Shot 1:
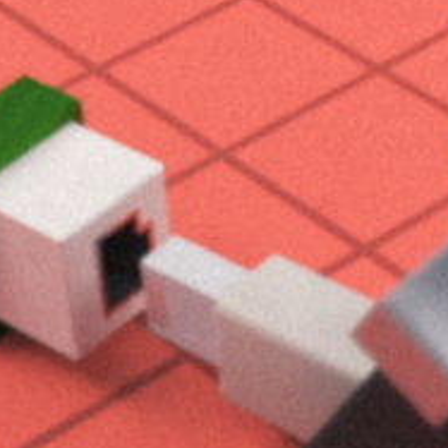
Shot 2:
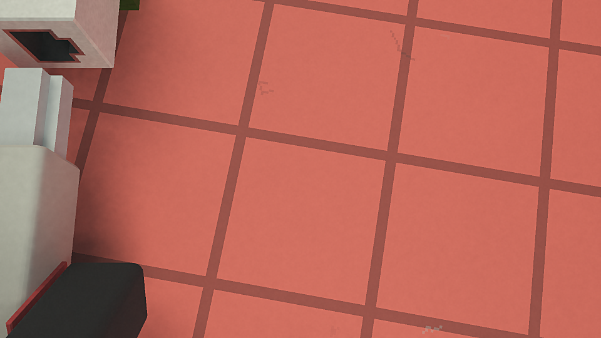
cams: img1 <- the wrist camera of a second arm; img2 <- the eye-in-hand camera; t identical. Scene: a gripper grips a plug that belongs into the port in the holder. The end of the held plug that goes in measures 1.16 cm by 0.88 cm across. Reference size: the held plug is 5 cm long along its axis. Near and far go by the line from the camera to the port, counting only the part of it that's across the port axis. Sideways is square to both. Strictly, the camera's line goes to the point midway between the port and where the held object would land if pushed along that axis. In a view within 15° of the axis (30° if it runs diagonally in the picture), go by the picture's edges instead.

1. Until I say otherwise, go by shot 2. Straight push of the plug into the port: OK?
Yes. It's lined up and straight, so guide it straight in.
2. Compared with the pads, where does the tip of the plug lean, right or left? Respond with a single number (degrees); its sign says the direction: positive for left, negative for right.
0
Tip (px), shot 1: (160, 282)
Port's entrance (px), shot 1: (121, 263)
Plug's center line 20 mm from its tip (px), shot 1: (278, 341)
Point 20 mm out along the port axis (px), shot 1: (236, 322)
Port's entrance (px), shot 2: (43, 46)
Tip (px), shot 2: (39, 80)
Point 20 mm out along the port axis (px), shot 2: (31, 147)
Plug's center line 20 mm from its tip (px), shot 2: (26, 184)
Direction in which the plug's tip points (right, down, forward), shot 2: [0.00, -0.97, 0.24]
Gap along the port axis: 7.0 mm
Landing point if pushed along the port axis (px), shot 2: (43, 46)
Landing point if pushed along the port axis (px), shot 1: (121, 262)
